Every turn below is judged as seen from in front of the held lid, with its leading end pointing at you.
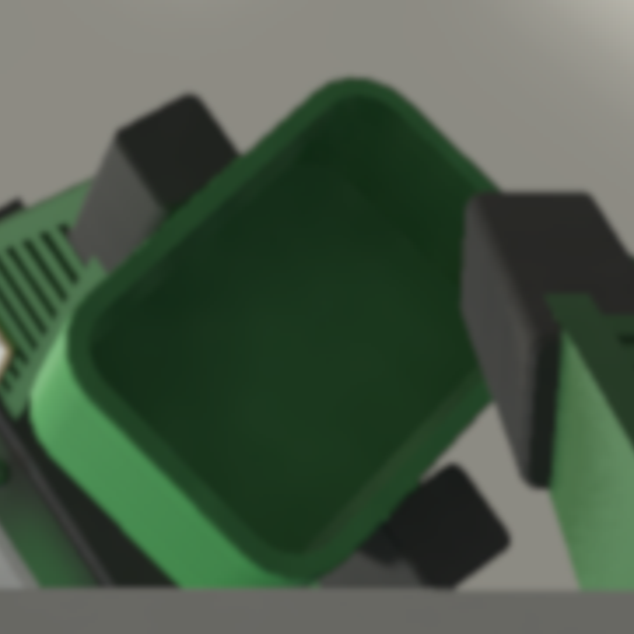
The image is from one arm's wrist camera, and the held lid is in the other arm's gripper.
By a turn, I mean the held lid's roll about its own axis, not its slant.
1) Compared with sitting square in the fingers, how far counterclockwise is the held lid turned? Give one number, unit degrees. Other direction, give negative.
11
